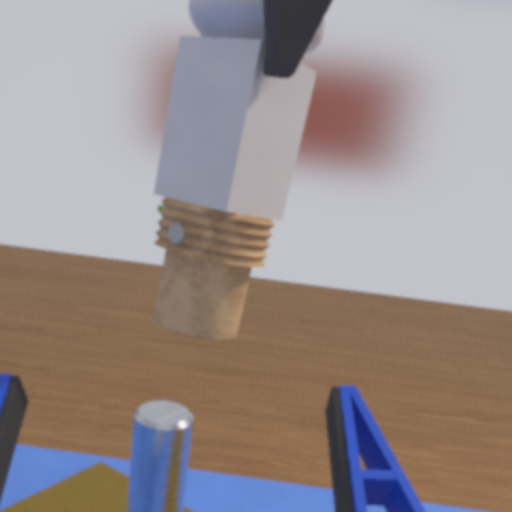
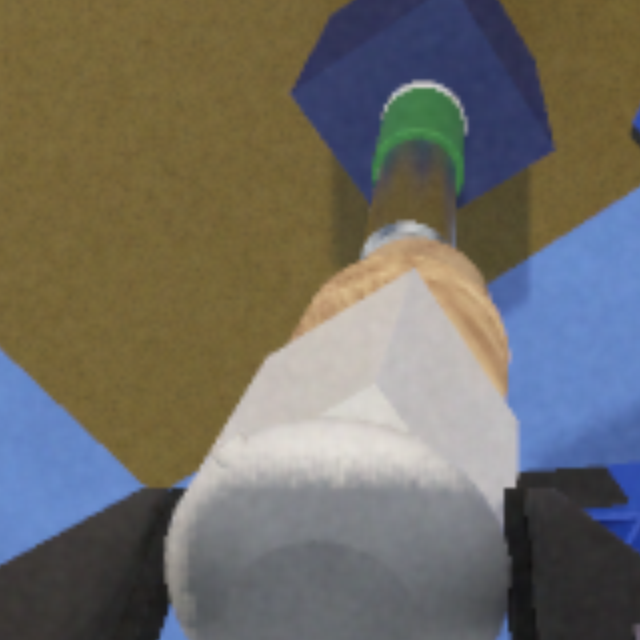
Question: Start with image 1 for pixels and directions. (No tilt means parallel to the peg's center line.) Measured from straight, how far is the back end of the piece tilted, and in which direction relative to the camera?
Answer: 5°, away from the camera

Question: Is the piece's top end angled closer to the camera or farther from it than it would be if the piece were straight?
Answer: It's angled farther from the camera.

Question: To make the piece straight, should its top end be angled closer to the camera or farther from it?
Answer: It should be angled closer to the camera.

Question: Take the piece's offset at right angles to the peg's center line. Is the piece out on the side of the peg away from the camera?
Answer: No

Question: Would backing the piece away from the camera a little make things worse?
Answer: No

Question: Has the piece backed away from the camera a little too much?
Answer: No

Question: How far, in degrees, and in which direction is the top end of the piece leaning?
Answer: 5° to the right

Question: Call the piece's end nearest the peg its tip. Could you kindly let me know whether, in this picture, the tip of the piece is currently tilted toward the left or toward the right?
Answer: The tip is tilted toward the left.

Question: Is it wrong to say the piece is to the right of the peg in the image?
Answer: No

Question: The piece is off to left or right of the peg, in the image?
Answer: Right

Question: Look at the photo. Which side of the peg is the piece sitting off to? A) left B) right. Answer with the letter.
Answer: B
